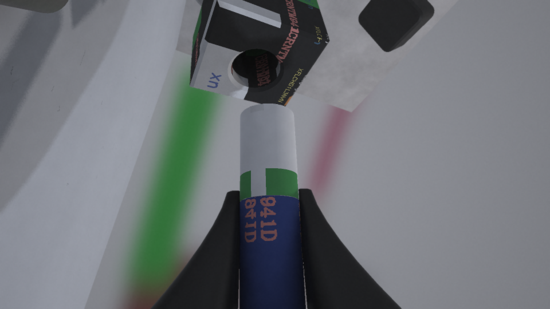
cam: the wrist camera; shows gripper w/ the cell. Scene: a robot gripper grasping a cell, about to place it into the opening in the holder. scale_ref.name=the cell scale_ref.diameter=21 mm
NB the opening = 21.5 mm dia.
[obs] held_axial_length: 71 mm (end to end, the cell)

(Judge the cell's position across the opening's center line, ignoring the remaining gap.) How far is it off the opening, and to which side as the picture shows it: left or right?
2.5 mm to the right
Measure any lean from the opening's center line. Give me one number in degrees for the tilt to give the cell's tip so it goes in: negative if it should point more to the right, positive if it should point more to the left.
+4°
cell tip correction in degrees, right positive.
-4
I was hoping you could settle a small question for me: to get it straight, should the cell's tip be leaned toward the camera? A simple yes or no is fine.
No
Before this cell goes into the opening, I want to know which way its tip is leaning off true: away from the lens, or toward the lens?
Toward the lens
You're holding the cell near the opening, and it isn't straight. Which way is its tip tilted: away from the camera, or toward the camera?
toward
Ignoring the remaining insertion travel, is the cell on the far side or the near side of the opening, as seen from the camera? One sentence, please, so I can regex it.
It is on the far side.
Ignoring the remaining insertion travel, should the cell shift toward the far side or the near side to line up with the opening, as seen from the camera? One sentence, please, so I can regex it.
It should shift toward the near side.
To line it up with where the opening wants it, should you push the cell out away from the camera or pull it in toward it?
Pull in
